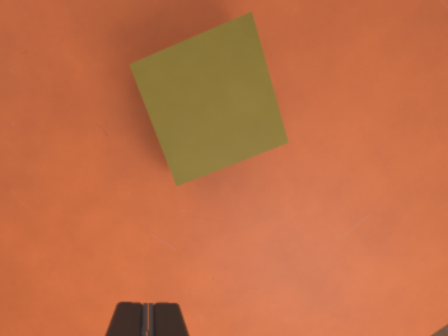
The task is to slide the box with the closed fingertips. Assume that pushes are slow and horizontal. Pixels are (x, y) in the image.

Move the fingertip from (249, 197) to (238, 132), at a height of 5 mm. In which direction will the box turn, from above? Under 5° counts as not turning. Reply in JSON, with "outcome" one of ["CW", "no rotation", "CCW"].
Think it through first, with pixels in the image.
In the image, it goes mostly up.
The center of mass is at (207, 104).
The push's line passes right of the center of mass.
Pushing up, right of the center of mass, turns it counterclockwise.
Answer: {"outcome": "CCW"}
